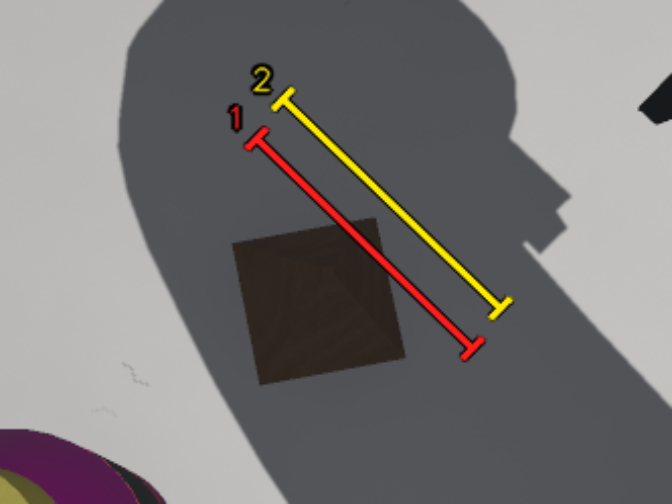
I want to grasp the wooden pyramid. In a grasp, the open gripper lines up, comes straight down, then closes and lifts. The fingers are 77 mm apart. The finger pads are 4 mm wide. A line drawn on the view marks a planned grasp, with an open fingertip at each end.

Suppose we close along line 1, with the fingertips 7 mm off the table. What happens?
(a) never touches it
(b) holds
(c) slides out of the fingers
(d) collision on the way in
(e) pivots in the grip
c
